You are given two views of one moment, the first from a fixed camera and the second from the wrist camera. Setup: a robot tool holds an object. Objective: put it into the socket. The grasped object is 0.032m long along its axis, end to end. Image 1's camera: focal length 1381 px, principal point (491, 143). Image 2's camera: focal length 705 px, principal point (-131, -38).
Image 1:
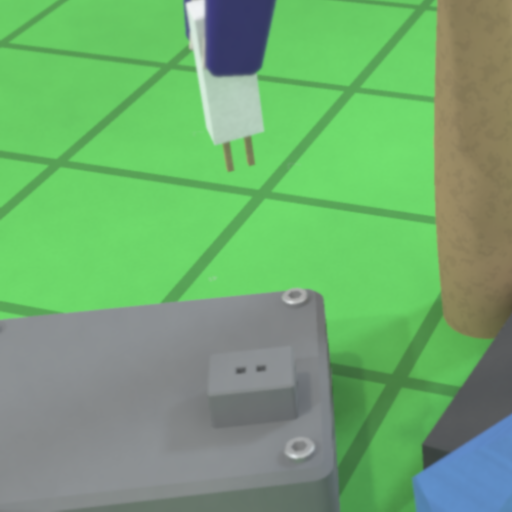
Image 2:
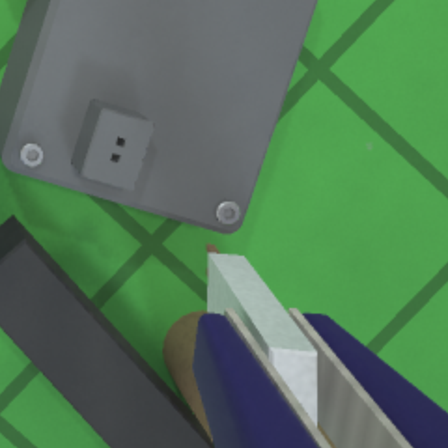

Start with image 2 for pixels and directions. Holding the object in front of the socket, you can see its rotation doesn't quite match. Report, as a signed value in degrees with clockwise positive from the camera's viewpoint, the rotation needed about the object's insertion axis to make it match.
+17 degrees
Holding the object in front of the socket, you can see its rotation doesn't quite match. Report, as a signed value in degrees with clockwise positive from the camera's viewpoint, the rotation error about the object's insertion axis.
-17 degrees
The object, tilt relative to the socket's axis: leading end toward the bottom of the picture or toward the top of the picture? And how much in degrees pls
3 degrees down
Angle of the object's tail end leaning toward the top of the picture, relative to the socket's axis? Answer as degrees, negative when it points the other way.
3
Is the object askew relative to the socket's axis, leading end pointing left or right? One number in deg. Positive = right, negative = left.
12
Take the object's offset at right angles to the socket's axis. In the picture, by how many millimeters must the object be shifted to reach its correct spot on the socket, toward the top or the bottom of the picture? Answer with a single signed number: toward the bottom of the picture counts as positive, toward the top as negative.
-2.8 mm
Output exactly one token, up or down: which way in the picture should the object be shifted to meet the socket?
up
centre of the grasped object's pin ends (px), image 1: (240, 166)
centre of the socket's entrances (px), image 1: (250, 368)
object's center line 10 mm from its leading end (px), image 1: (233, 119)
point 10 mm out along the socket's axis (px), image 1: (244, 323)
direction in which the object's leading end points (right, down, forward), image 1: [-0.01, 0.74, 0.67]
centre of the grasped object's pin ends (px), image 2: (210, 259)
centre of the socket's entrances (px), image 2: (118, 150)
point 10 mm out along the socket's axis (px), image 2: (136, 167)
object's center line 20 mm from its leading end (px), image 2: (254, 328)
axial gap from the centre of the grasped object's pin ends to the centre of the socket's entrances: 41.3 mm
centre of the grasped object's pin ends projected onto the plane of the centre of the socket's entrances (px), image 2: (112, 163)
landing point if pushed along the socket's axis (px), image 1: (267, 367)
